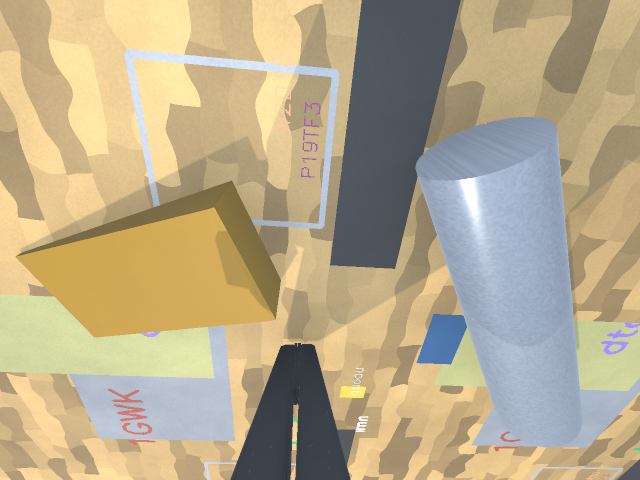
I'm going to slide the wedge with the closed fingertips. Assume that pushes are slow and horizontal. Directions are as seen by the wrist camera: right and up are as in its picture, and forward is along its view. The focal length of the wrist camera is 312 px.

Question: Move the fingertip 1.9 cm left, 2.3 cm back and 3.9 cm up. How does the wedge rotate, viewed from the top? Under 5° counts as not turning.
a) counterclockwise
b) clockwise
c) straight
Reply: a

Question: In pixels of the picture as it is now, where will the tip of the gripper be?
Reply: [247, 273]

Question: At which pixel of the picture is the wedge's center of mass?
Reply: [174, 270]

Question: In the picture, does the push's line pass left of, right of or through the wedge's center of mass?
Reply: Right of it
